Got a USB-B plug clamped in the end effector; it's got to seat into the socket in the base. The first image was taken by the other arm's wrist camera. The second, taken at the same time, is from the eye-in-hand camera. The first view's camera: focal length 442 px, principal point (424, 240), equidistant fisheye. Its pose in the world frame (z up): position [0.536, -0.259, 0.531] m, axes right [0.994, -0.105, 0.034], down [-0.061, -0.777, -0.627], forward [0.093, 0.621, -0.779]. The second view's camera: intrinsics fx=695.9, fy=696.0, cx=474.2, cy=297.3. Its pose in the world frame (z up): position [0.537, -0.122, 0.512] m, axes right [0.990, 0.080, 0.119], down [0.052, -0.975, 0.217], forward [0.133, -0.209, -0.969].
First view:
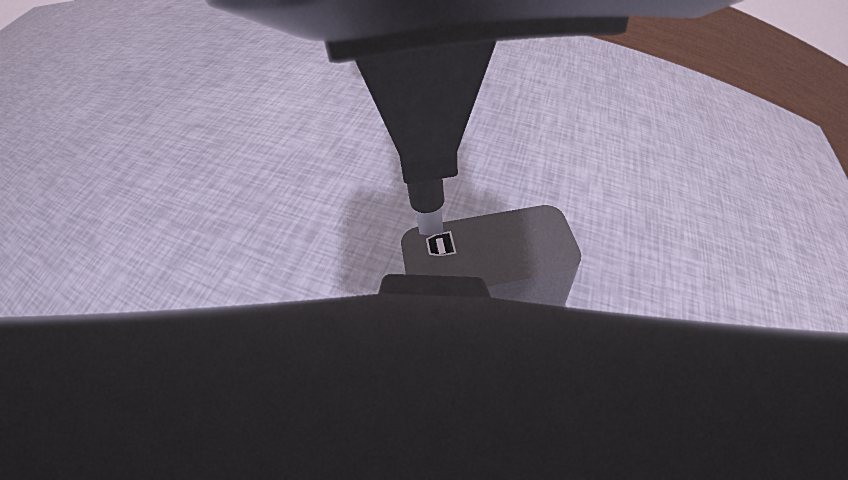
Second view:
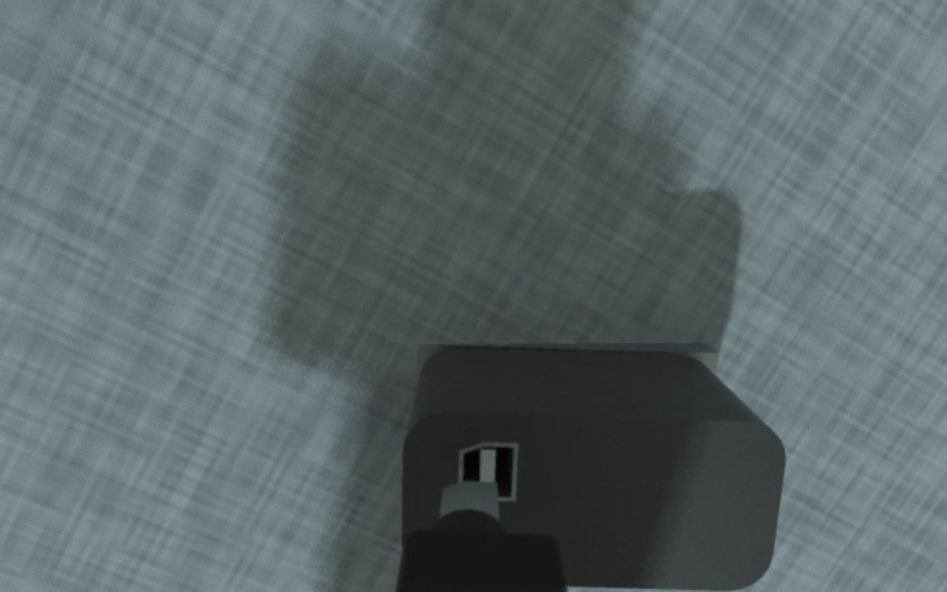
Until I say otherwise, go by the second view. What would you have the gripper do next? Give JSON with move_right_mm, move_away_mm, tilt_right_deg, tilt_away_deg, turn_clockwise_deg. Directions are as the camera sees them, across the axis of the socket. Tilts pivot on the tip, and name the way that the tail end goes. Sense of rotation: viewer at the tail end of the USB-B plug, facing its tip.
{"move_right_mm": 2.8, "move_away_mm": -0.1, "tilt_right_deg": 0, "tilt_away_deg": 2, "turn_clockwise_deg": -1}
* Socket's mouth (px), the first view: (440, 244)
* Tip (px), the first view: (430, 226)
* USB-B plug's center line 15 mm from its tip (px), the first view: (425, 191)
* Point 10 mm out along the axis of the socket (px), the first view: (438, 225)
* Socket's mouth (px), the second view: (487, 471)
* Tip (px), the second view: (468, 507)
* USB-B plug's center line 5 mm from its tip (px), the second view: (468, 525)
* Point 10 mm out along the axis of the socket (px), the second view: (489, 505)
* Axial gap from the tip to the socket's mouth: 10.5 mm
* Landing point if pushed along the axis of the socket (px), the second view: (469, 472)
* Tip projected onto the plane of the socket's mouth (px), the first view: (432, 246)
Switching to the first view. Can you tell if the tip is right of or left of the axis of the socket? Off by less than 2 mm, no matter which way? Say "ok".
Left
